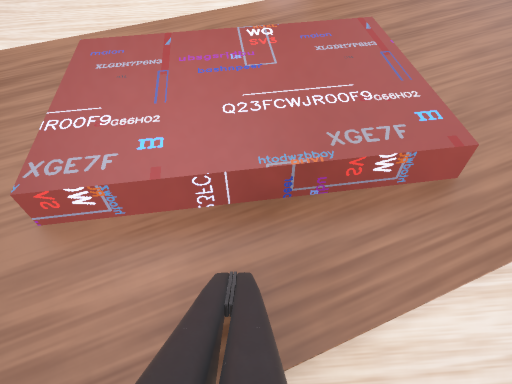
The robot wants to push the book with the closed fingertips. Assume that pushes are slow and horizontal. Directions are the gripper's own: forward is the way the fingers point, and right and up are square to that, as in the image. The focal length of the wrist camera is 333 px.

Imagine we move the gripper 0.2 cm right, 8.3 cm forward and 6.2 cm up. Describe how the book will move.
It slides along with almost no turn.
